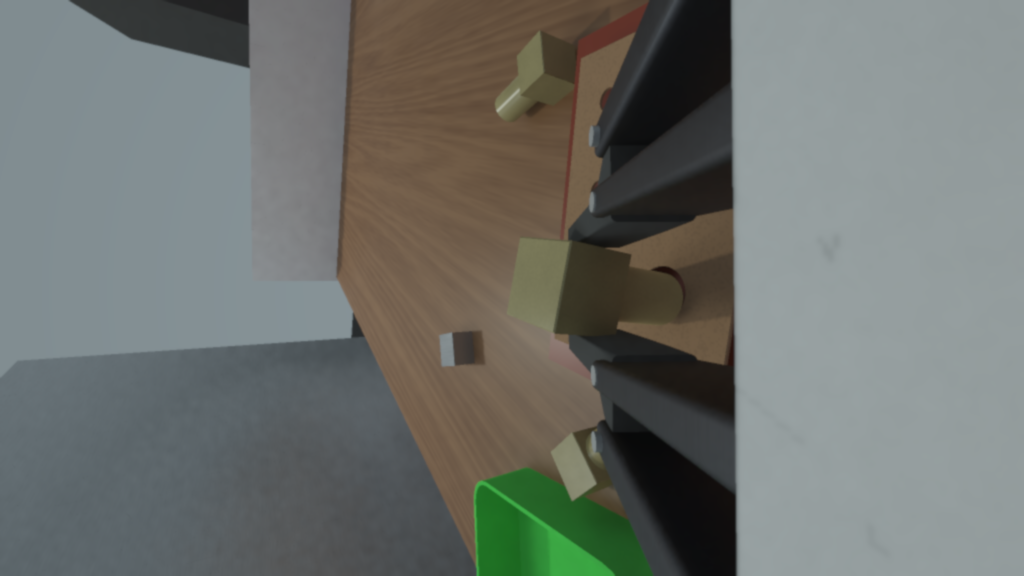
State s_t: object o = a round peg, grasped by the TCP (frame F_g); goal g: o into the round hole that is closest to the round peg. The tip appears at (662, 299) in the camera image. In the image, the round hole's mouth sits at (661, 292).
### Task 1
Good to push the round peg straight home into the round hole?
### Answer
No. Swing the round peg's back end 7° down in the image, pivoting on its tip. Shift the round peg 0.003 m up in the image and 0.001 m away from the camera. Then push it straight in.
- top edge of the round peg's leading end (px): (663, 278)
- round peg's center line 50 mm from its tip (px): (566, 285)
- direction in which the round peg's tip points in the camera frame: [0.84, 0.11, 0.54]
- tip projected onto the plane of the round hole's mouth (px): (664, 299)
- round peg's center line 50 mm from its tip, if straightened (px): (565, 302)
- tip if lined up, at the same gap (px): (659, 292)
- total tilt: 7°
